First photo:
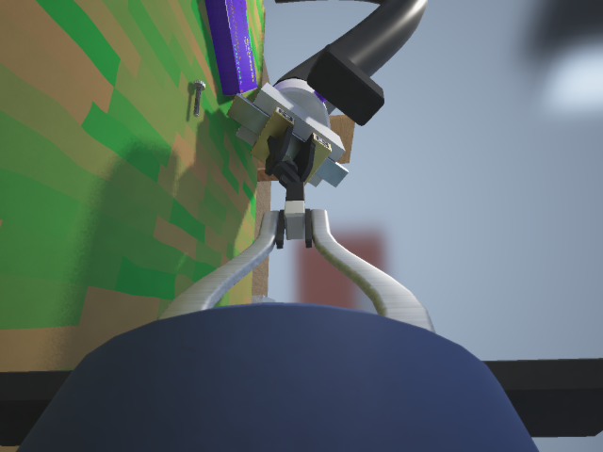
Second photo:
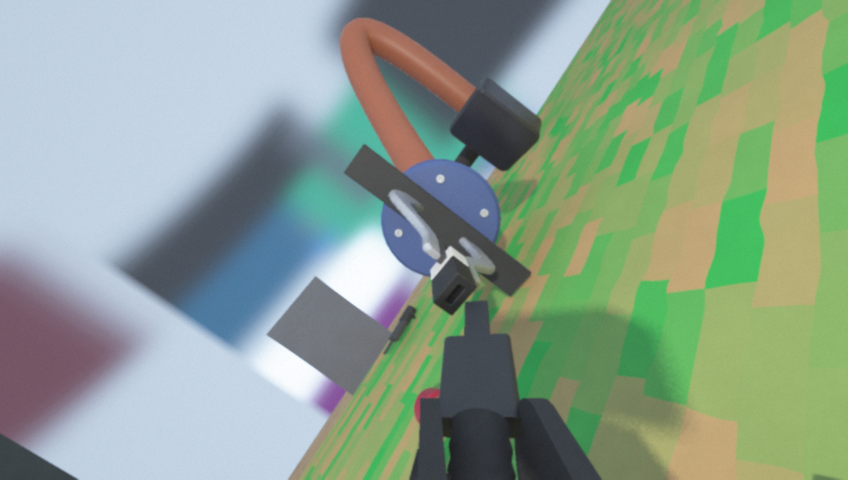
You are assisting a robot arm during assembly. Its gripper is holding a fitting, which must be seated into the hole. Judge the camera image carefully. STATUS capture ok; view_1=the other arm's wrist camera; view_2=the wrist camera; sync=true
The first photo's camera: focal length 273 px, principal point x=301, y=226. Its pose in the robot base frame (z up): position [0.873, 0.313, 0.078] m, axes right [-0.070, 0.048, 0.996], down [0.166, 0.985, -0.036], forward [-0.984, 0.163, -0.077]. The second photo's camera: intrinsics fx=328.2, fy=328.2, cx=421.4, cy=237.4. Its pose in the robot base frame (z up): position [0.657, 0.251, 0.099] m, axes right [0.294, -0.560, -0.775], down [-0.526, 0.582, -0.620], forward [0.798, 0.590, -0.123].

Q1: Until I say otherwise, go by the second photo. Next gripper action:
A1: Swing the fitting's tail end 10.6° to the right and 9.3° toward the viewer, pivoting on its tip. Roll it 42.3° anticlockwise, as seen from its tail end. Shift the fitting 5.8 mm to the left and 2.8 mm toward the viewer. Then guide it straight in.

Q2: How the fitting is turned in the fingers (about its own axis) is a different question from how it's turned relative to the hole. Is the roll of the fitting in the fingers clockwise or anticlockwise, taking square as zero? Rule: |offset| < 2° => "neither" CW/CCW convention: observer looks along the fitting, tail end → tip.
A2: Anticlockwise
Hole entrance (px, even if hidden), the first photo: x=296, y=193
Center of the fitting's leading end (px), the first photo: x=284, y=185
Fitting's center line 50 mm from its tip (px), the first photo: x=288, y=170
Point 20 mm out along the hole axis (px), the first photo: x=296, y=177
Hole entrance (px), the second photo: x=454, y=295
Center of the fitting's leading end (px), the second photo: x=476, y=303
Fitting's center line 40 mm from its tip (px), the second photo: x=479, y=426
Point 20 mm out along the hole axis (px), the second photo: x=462, y=327
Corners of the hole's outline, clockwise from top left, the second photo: x=459, y=284, x=465, y=288, x=450, y=305, x=444, y=301
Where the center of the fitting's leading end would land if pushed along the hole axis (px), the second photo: x=474, y=298
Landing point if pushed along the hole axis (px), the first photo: x=284, y=188

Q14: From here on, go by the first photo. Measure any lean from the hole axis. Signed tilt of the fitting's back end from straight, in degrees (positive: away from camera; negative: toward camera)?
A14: +14.0°

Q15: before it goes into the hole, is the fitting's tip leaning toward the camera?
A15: yes
